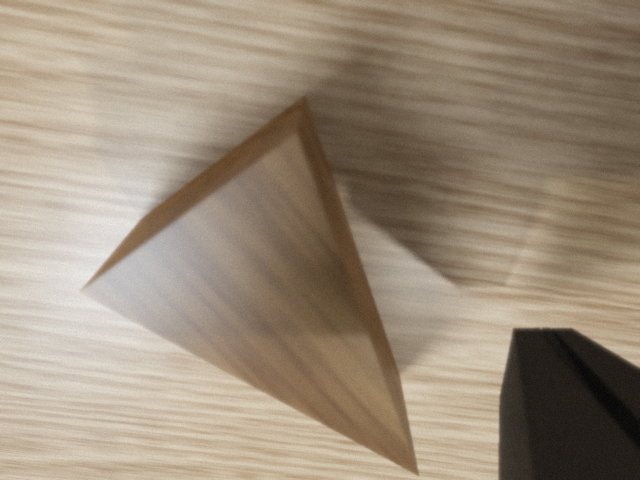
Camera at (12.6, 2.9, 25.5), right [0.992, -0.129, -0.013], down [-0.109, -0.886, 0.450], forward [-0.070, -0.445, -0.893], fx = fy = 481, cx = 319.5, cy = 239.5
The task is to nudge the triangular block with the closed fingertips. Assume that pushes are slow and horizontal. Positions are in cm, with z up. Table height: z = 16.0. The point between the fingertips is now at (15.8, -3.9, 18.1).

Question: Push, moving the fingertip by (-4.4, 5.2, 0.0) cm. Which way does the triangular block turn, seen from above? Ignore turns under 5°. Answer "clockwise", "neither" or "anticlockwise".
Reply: anticlockwise

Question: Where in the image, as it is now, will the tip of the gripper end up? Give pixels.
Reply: (263, 127)
